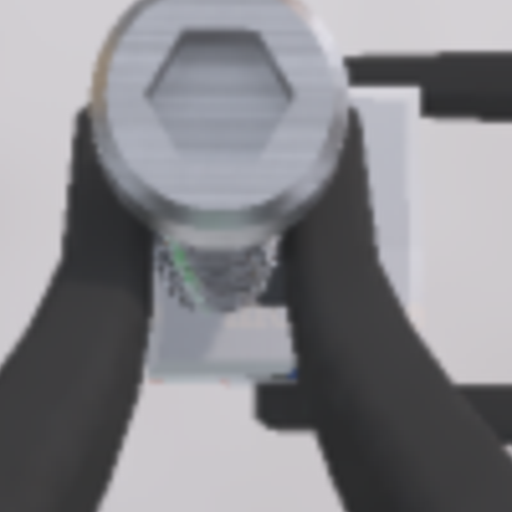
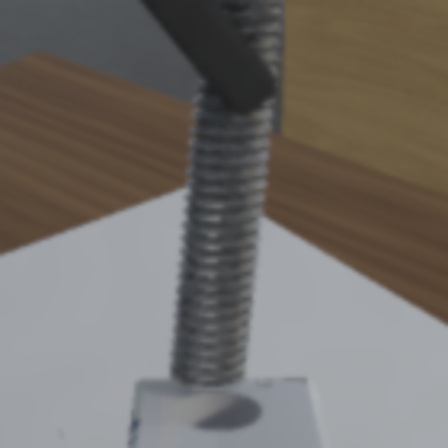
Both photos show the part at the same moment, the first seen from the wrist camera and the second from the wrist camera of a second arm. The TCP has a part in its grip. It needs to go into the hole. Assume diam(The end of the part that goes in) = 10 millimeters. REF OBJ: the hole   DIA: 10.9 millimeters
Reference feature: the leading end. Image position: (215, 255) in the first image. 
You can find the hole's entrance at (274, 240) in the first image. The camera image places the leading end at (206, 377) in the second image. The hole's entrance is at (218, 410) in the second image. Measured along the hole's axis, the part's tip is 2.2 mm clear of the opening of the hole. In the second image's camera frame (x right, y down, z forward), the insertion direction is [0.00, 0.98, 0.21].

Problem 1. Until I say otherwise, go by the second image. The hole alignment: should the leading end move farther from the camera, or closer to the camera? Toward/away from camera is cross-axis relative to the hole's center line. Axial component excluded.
closer
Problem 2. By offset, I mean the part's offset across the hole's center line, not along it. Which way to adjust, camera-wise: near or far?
Near.
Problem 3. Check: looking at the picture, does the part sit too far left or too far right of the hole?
Too far left
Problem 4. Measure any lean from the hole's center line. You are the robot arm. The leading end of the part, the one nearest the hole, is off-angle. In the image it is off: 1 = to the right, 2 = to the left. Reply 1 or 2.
2
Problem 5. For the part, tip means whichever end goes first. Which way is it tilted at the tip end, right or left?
left
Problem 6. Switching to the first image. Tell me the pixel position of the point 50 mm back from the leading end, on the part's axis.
(218, 125)
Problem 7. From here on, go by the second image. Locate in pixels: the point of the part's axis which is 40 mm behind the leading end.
(237, 66)
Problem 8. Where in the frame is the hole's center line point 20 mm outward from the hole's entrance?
(219, 258)
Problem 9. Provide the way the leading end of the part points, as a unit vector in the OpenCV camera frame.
[-0.09, 0.97, 0.21]
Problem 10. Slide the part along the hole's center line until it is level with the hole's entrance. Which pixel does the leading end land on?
(206, 393)
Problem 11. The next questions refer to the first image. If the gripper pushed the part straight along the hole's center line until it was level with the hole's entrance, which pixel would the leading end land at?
(214, 257)
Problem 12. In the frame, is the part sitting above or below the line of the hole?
Below
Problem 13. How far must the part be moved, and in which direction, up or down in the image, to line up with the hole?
1 mm up
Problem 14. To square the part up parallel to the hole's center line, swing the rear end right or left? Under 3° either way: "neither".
neither
